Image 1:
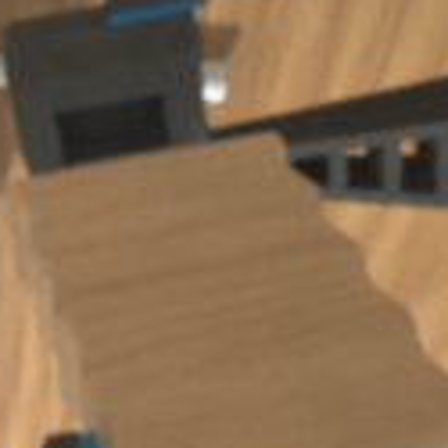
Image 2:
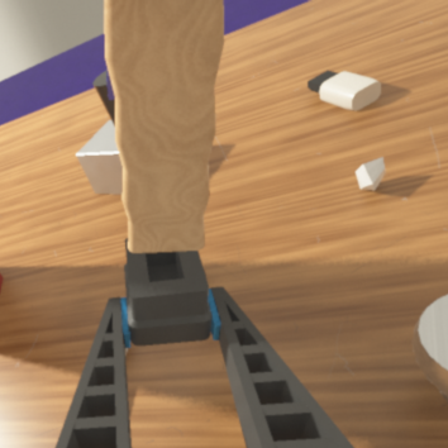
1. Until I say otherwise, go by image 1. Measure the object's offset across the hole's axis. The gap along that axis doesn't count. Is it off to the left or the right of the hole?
right
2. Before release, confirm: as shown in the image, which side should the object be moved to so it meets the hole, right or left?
Left
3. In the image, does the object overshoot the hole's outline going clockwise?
Yes.
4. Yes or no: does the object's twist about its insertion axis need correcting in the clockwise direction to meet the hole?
No
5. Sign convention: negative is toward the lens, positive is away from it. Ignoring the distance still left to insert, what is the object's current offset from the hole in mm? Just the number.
-0.8
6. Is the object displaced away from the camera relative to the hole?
No
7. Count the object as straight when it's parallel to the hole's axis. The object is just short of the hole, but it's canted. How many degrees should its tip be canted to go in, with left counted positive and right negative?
-10°
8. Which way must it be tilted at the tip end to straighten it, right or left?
right
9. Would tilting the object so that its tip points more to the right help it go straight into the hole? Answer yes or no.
yes
